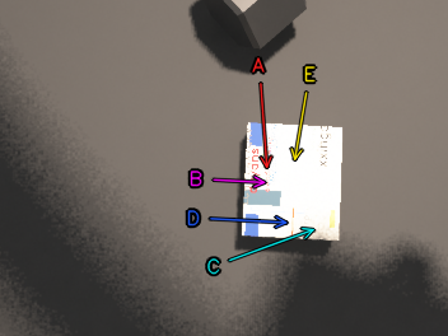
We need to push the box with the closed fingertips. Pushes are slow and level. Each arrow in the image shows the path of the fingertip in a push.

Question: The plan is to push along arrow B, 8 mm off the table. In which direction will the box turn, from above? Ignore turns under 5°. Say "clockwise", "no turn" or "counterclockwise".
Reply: no turn

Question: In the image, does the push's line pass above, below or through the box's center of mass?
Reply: Through it

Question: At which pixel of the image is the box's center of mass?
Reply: [291, 183]

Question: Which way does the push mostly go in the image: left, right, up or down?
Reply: right
